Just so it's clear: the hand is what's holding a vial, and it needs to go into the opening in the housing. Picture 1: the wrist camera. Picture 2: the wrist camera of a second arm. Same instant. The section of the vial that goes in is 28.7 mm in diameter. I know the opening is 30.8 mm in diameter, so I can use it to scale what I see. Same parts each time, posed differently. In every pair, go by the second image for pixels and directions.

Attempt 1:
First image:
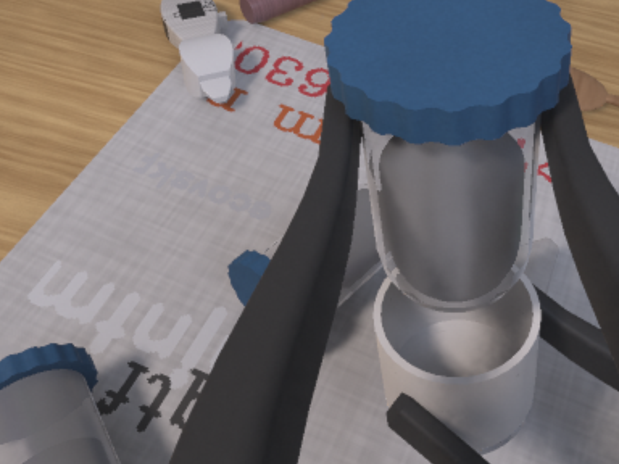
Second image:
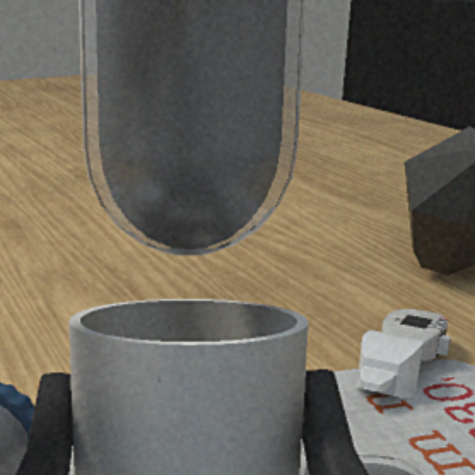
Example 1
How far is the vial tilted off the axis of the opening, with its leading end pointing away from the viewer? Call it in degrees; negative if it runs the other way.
0
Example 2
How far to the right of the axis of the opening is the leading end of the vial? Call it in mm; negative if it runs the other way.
0.0
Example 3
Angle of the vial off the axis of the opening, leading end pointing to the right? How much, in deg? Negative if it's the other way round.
0
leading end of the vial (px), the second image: [188, 253]
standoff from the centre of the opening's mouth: 9.2 mm

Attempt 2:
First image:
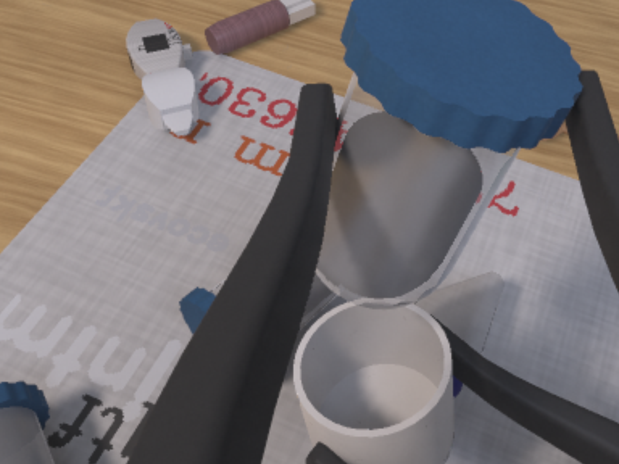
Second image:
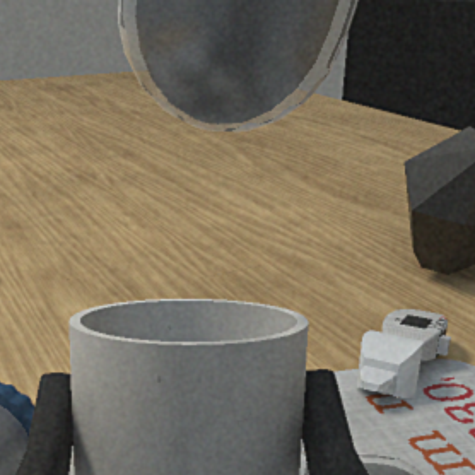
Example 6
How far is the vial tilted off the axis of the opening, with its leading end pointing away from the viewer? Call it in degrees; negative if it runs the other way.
+17
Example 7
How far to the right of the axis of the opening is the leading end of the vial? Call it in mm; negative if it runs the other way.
+2.0
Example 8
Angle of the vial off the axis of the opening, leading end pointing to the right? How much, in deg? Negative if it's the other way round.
-13
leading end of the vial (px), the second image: [204, 123]
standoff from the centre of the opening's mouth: 26.2 mm

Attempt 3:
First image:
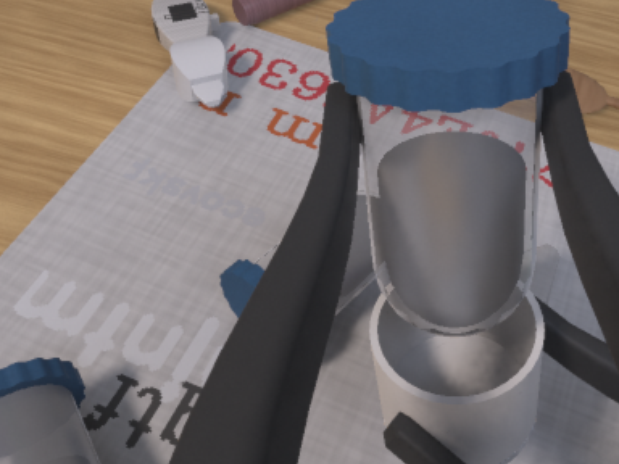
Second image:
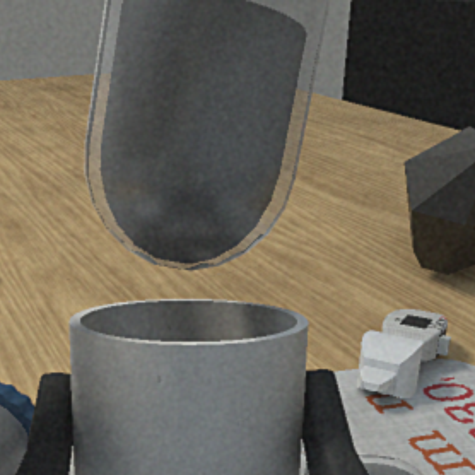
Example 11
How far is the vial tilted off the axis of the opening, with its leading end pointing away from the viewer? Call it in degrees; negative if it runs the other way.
-6
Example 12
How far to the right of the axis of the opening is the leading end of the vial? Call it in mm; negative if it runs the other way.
-2.3
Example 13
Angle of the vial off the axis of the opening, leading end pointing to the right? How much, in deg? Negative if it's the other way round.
-10
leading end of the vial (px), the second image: [171, 267]
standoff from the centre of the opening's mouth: 7.5 mm

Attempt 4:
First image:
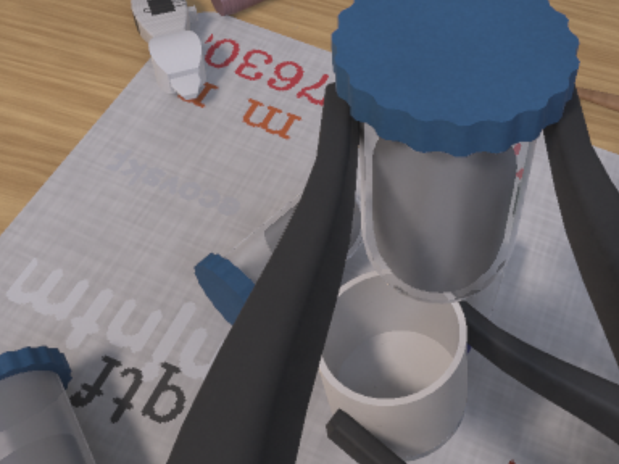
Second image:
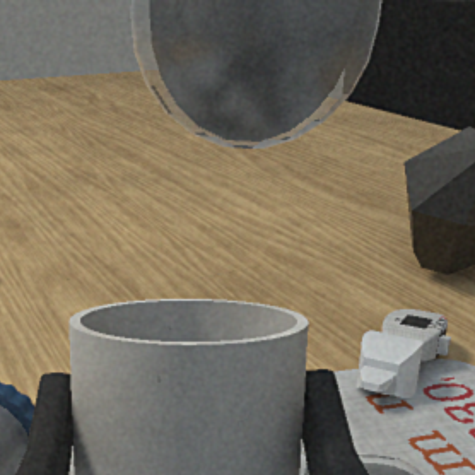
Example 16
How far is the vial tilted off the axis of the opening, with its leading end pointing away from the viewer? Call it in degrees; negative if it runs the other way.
+4
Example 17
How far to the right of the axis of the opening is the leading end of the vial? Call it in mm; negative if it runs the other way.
+6.7
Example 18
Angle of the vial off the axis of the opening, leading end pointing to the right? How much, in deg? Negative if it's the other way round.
-3
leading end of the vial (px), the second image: [242, 146]
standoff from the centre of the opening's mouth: 23.2 mm

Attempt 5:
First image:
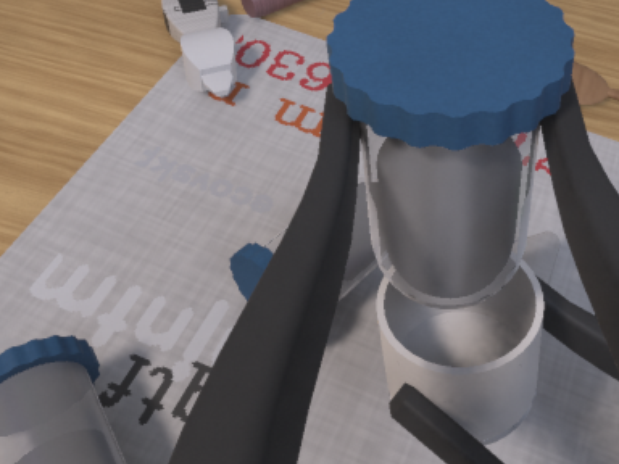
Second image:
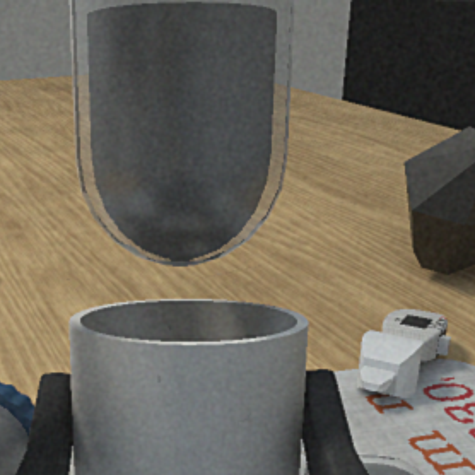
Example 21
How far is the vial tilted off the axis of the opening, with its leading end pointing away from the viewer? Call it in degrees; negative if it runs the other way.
+2
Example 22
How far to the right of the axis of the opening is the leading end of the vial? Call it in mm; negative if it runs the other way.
-1.2
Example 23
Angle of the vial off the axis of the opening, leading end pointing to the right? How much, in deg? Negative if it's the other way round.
0
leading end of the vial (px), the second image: [180, 262]
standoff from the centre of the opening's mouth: 7.7 mm
